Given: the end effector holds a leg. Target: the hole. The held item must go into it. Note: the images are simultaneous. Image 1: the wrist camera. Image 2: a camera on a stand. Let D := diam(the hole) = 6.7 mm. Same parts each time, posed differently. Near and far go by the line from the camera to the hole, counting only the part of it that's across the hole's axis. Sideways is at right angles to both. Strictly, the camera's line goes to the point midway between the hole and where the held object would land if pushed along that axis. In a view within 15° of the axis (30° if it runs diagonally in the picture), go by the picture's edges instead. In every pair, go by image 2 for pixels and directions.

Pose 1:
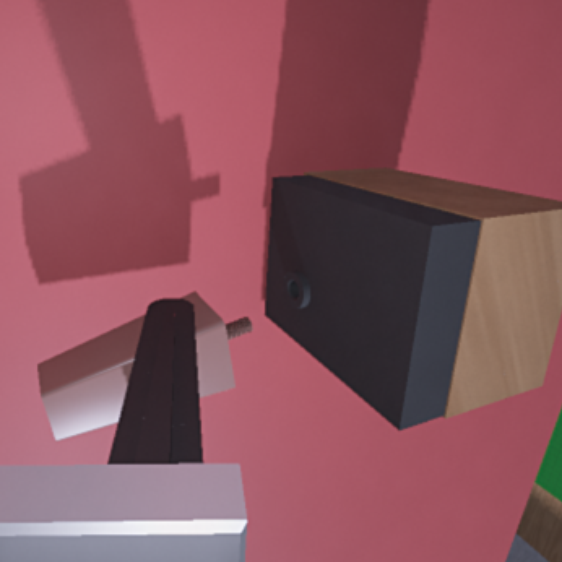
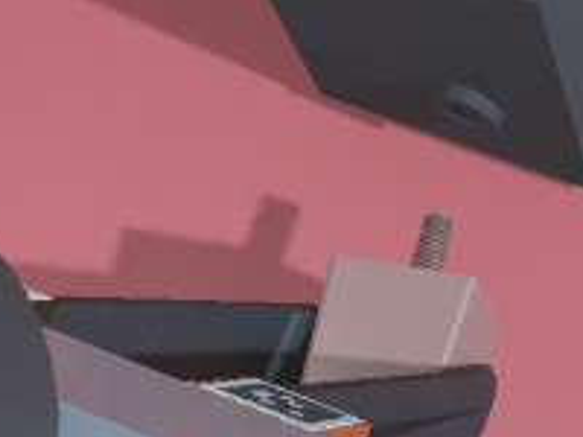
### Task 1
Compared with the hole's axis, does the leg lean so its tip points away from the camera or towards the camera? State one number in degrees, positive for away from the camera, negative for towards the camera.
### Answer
4
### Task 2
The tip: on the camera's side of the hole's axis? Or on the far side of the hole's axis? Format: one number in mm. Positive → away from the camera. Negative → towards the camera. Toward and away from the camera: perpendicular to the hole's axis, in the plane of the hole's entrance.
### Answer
-8.0
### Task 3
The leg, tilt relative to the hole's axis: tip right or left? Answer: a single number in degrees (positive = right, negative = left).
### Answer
-10

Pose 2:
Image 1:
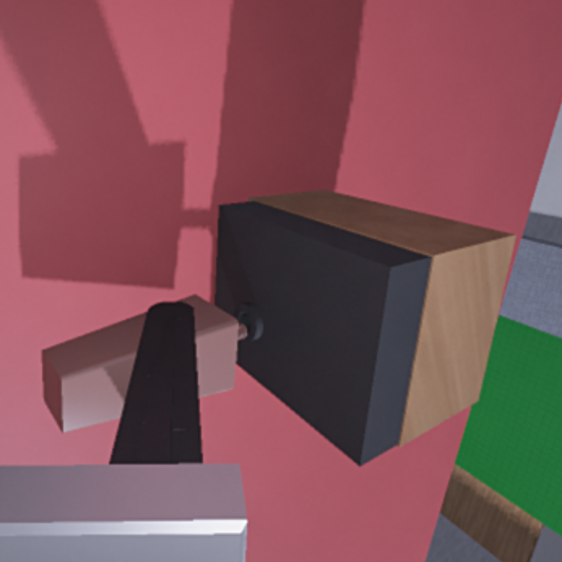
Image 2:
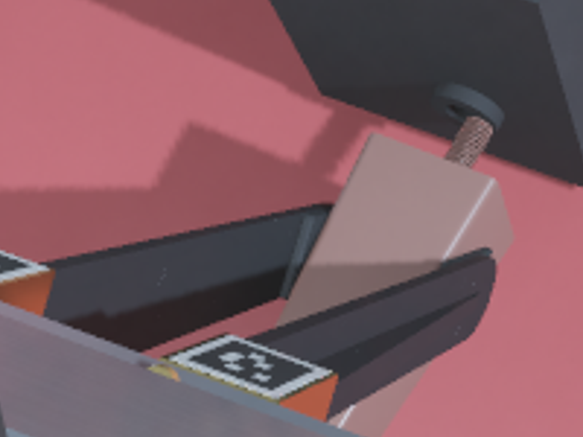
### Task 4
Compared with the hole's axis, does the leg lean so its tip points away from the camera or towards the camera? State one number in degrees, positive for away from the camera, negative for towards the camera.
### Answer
3
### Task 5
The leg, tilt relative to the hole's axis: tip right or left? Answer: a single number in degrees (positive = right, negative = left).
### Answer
3
